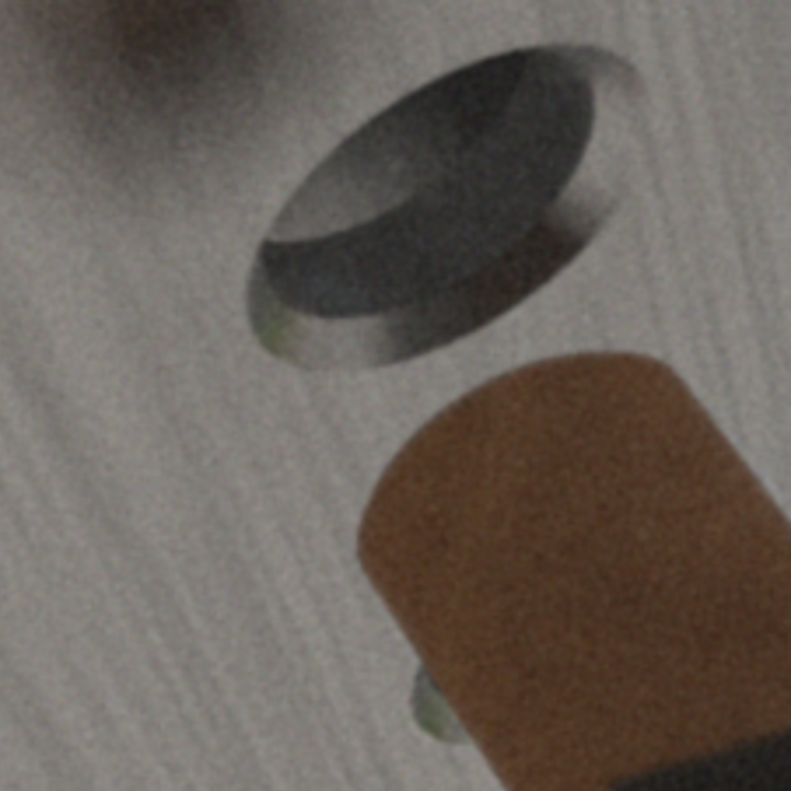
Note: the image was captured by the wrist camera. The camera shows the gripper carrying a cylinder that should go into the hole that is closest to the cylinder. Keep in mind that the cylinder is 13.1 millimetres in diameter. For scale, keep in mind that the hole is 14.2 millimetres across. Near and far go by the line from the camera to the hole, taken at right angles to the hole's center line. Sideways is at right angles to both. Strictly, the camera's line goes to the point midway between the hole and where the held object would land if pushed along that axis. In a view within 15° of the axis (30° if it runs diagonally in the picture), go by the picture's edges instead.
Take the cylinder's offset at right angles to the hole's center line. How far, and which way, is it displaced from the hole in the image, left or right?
3.6 mm left
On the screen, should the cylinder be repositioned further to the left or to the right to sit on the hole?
It should be repositioned further to the right.
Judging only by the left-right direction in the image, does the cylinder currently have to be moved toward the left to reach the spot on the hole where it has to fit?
No
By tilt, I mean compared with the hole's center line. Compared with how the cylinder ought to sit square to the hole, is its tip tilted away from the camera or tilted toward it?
Away from the camera
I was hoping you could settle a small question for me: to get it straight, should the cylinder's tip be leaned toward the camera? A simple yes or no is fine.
Yes
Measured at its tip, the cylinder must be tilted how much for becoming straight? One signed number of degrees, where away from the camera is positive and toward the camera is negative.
-3°
